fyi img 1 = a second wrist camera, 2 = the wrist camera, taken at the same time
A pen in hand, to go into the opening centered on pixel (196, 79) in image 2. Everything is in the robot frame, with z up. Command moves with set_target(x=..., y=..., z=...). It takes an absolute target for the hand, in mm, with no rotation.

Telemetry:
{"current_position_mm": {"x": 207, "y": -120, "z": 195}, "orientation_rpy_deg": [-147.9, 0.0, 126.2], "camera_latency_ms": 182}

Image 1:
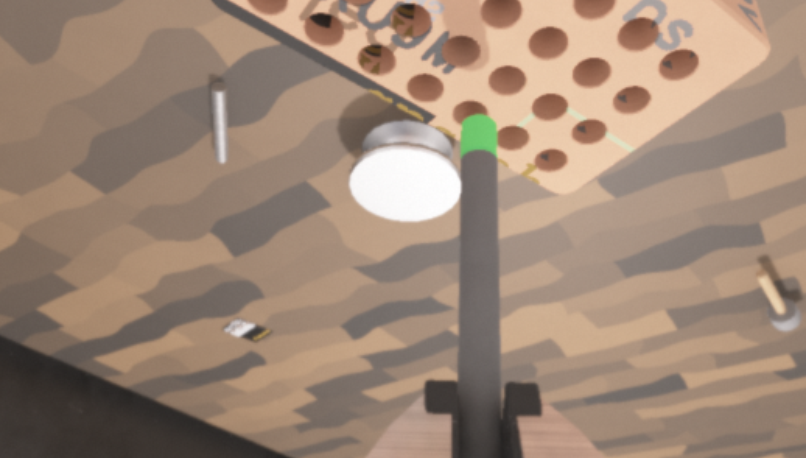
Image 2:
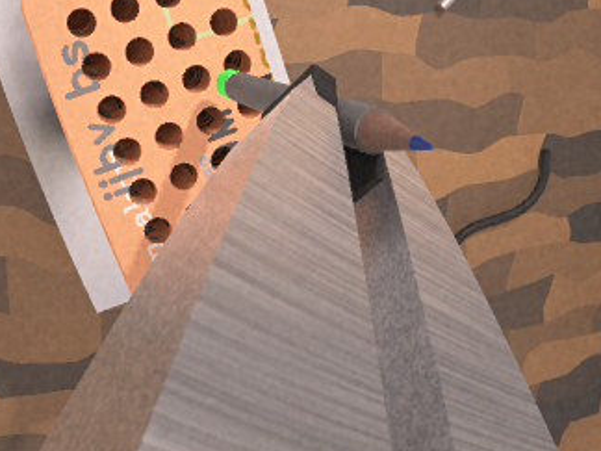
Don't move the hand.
set_target(x=207, y=-120, z=195)

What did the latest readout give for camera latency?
182 ms
